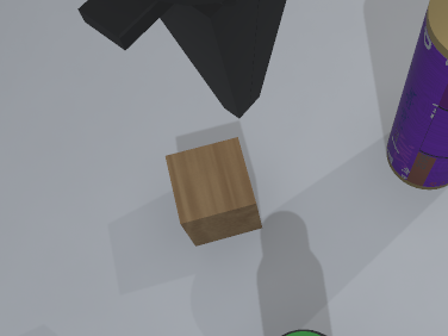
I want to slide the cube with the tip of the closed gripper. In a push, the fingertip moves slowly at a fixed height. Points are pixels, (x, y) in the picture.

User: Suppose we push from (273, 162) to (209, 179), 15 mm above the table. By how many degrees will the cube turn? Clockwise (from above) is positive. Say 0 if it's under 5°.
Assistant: -45
